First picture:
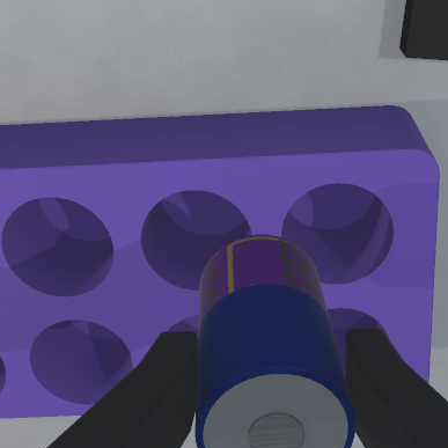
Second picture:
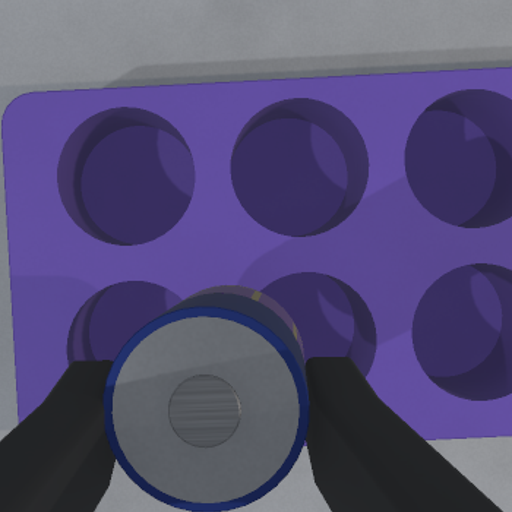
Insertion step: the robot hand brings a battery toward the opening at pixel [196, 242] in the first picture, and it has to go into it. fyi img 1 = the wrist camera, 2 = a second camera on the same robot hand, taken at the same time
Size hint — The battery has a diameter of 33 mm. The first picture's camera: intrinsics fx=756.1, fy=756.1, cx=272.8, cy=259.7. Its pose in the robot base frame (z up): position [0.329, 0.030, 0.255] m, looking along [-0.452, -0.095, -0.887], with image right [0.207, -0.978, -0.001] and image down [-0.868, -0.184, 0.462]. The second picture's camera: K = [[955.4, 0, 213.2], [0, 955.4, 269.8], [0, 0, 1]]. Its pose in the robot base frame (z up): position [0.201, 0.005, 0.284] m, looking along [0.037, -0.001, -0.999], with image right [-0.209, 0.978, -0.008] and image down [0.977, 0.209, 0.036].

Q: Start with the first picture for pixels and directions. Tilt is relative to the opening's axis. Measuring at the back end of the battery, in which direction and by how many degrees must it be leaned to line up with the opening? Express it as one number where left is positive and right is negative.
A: +4°
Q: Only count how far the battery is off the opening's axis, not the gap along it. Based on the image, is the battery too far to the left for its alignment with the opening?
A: No
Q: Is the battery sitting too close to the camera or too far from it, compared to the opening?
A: Too close
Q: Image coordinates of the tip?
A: (259, 287)
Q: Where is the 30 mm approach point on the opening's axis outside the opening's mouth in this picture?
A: (187, 289)
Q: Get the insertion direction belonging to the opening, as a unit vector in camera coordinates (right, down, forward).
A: [0.00, -0.46, 0.89]
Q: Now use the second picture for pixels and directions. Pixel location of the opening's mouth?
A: (307, 340)
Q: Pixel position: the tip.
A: (229, 359)
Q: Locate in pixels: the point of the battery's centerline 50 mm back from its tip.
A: (210, 398)
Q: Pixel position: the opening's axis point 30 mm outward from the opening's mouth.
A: (320, 355)
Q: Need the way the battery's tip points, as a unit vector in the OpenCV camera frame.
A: [0.08, -0.04, 1.00]
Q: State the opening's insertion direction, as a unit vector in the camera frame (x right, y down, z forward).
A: [0.01, -0.04, 1.00]
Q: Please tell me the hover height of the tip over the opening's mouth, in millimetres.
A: 30.2 mm
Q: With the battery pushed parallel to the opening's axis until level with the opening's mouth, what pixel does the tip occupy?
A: (228, 343)
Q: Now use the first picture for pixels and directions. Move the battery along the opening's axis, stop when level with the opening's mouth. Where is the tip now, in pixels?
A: (261, 239)
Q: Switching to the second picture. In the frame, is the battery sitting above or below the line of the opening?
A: Below
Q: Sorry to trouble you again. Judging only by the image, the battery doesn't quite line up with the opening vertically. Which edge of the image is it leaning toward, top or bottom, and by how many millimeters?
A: Bottom, 0.7 mm
